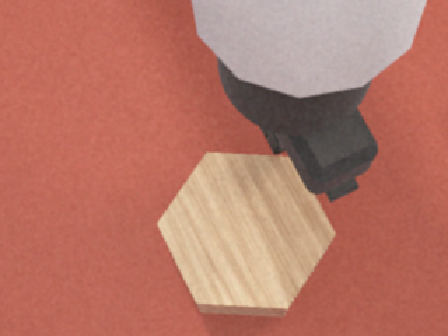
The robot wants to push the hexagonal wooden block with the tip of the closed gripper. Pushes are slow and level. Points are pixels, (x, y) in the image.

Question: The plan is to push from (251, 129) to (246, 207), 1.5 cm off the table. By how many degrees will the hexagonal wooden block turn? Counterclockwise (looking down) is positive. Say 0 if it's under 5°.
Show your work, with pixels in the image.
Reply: In the image, it goes mostly down.
The center of mass is at (246, 237).
The push's line passes through the center of mass.
Pushing down, through the center of mass, slides it with almost no turn.
Answer: 0
